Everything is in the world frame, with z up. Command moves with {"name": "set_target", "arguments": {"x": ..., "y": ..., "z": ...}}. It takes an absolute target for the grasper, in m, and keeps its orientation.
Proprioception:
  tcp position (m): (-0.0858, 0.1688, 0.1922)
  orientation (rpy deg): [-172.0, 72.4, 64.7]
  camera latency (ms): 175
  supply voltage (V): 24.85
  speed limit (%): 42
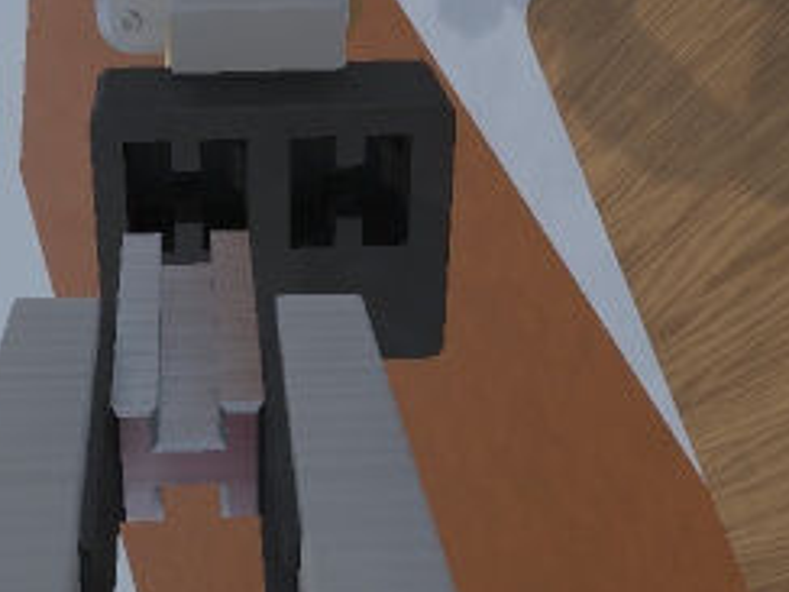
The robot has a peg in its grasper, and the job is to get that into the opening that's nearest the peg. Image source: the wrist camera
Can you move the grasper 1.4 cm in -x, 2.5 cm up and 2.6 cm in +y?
{"name": "set_target", "arguments": {"x": -0.0998, "y": 0.1948, "z": 0.2172}}
